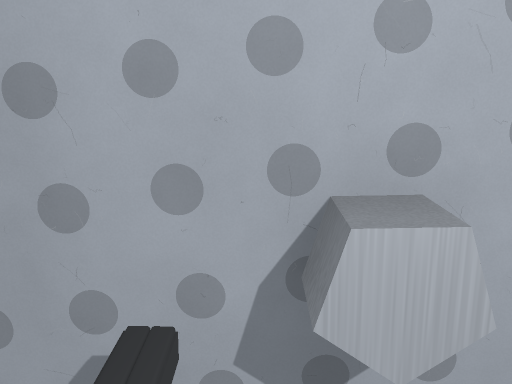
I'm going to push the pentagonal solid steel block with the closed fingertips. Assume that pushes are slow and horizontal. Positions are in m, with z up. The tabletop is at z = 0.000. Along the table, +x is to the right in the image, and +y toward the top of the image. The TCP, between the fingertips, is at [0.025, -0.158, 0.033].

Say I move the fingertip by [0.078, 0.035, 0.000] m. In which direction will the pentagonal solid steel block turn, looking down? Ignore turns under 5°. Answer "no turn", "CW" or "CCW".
CW

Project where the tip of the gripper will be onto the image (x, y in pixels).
[401, 242]

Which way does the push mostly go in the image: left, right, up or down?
right
